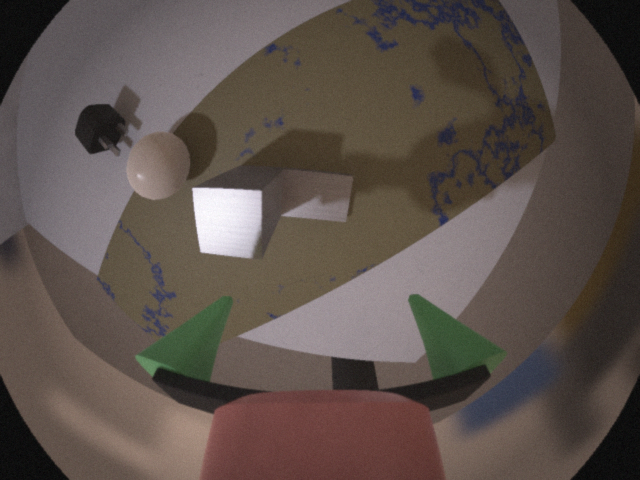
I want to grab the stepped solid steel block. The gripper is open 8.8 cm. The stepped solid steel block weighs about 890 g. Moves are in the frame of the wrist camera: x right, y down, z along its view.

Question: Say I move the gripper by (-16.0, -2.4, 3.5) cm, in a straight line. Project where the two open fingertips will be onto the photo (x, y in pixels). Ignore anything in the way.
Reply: (106, 246) and (166, 246)

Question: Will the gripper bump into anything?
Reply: No.
